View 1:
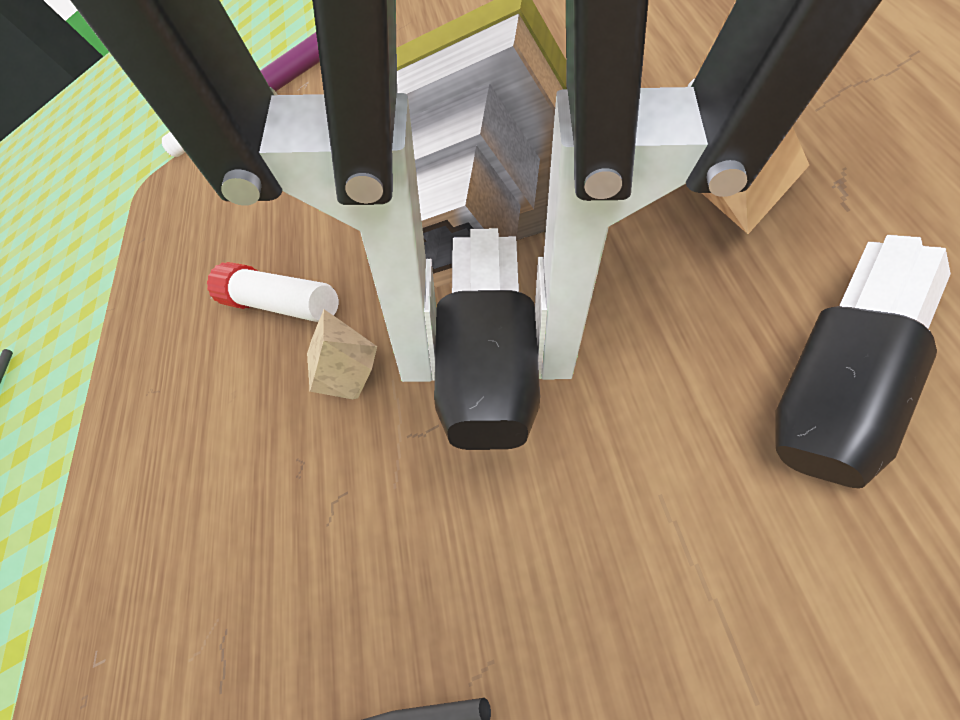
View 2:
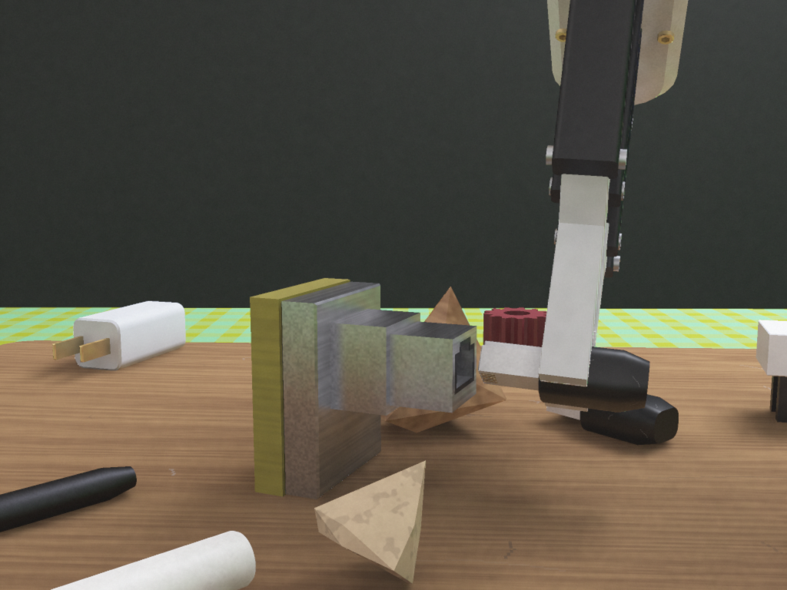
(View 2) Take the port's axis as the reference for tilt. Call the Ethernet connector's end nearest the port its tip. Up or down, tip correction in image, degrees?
Down 1.7°

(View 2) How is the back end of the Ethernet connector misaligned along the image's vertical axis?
Tilted down

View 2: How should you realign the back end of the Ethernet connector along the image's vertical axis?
Tilt it up

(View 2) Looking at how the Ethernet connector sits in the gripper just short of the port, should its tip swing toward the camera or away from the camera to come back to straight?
Its tip should swing 7.6° away from the camera.

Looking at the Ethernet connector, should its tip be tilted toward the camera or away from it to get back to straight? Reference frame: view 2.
away

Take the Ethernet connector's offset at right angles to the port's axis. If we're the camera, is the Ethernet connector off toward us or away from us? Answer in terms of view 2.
away from us

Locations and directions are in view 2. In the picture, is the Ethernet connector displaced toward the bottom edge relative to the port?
No
